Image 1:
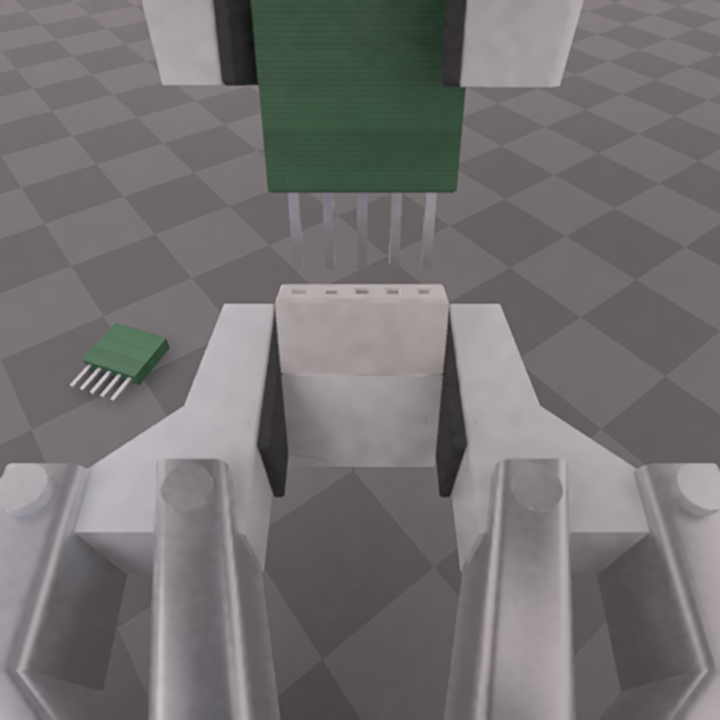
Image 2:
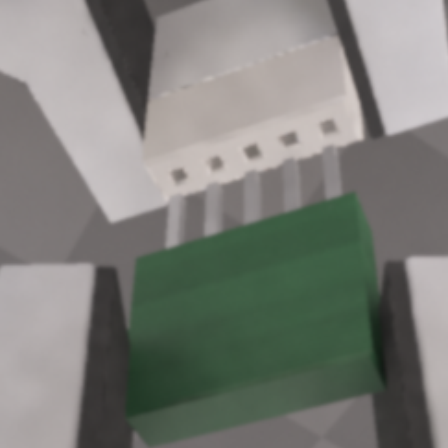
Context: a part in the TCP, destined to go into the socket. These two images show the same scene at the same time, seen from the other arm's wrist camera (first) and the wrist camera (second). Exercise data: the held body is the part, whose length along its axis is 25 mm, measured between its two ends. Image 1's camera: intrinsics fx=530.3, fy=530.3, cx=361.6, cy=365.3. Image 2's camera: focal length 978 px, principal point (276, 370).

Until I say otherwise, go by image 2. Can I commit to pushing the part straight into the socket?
Yes. It's lined up and straight, so guide it straight in.
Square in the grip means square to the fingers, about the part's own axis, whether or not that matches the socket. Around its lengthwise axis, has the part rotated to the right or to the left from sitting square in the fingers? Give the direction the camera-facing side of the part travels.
left
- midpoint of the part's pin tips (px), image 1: (362, 266)
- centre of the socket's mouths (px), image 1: (362, 291)
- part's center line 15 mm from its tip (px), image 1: (362, 116)
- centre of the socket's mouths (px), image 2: (251, 153)
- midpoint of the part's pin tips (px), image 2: (252, 175)
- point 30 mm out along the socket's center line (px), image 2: (253, 433)
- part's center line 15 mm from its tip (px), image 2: (253, 303)
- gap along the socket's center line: 2.8 mm
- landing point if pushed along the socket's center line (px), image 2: (252, 154)
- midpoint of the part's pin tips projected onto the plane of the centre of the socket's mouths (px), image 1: (362, 290)
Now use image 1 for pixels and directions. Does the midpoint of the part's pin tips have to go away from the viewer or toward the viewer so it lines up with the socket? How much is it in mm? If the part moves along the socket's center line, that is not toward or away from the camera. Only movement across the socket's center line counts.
toward, 0.1 mm
